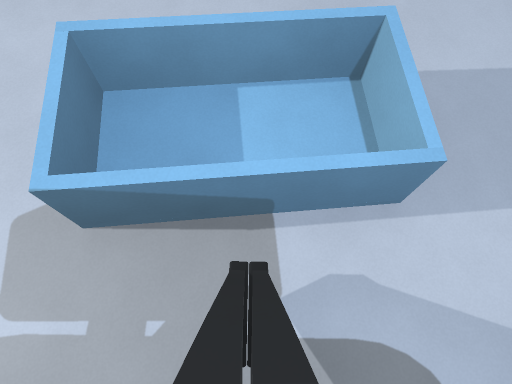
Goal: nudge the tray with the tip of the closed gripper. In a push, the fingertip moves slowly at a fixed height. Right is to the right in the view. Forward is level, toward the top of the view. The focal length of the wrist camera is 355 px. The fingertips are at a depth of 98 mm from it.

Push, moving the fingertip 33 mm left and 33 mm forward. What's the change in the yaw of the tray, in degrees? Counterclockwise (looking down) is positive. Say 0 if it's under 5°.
-18

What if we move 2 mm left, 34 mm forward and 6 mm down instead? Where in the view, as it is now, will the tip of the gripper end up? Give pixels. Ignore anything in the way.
(242, 178)

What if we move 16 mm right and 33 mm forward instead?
(301, 173)

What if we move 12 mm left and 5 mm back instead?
(205, 298)

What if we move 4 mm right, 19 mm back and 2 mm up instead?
(262, 358)

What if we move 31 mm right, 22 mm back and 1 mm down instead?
(368, 371)
